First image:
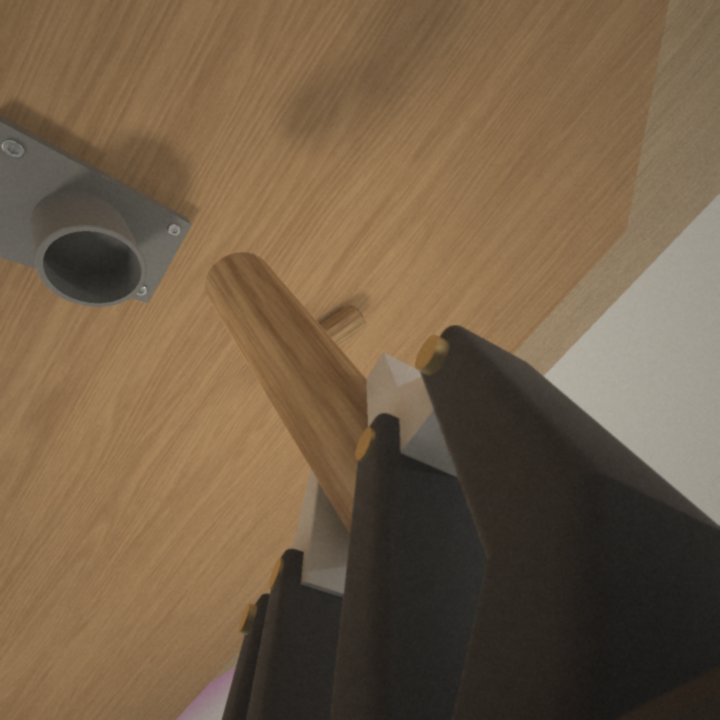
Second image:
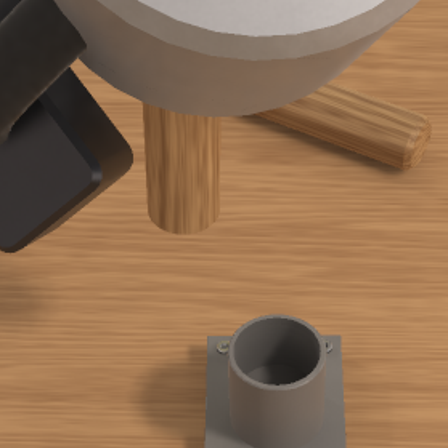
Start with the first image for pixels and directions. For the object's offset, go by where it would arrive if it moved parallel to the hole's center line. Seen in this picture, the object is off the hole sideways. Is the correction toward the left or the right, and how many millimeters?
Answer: Toward the left, 35 mm
